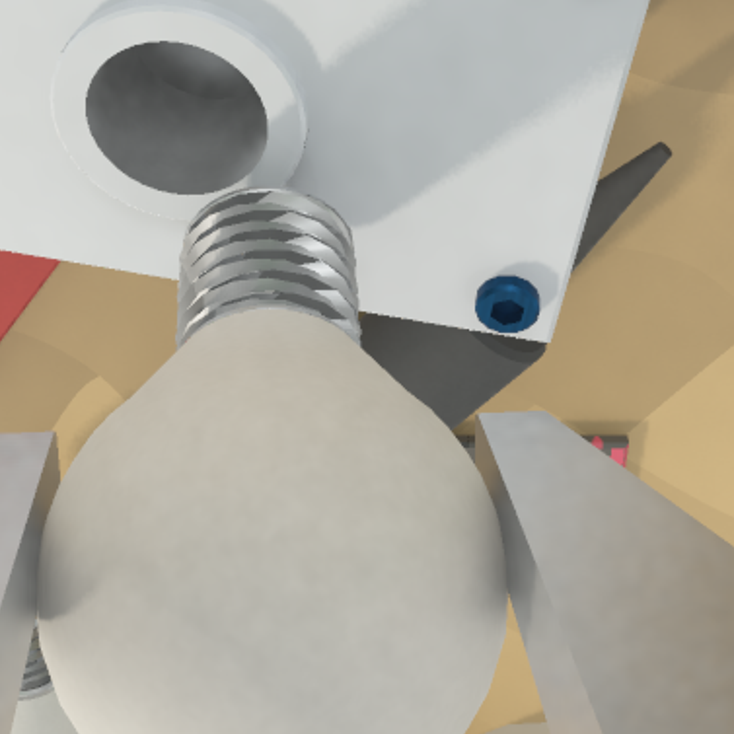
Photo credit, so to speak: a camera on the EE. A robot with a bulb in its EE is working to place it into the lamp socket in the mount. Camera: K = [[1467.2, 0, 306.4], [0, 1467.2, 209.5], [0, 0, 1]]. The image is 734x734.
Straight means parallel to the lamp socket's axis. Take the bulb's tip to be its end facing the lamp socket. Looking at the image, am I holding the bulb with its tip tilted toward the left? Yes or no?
Yes
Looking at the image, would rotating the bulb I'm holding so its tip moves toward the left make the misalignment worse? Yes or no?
Yes
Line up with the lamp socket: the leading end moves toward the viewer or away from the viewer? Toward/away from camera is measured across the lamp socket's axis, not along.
Toward
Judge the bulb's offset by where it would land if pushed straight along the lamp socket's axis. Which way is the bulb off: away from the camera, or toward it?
away
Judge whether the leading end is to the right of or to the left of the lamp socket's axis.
Right
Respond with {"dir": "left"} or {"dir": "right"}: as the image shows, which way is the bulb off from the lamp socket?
{"dir": "right"}
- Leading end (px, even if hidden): x=267, y=246
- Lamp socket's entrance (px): x=176, y=121
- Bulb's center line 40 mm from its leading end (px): x=273, y=601
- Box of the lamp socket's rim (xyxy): [86, 41, 268, 194]
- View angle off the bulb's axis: 43°
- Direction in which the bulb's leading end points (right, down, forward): [-0.03, -0.66, 0.75]
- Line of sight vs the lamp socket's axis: 37°
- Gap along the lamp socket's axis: 3.6 mm
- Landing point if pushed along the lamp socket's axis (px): x=272, y=223
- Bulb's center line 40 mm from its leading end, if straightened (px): x=184, y=582
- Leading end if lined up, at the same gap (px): x=168, y=143
